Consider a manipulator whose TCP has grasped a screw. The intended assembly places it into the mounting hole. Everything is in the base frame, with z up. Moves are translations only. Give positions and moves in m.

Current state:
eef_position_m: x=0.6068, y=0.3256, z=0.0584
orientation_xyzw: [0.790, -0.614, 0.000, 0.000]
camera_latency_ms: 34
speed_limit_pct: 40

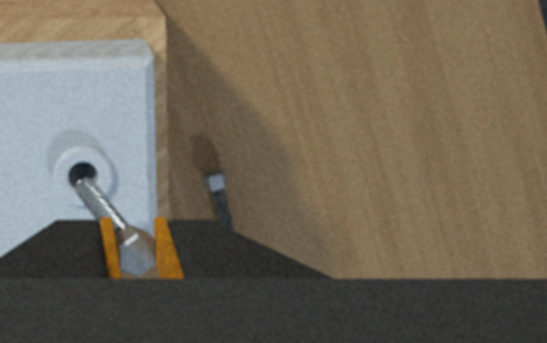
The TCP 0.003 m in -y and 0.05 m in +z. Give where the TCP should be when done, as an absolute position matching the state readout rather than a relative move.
x=0.6068, y=0.3226, z=0.1084
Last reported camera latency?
34 ms
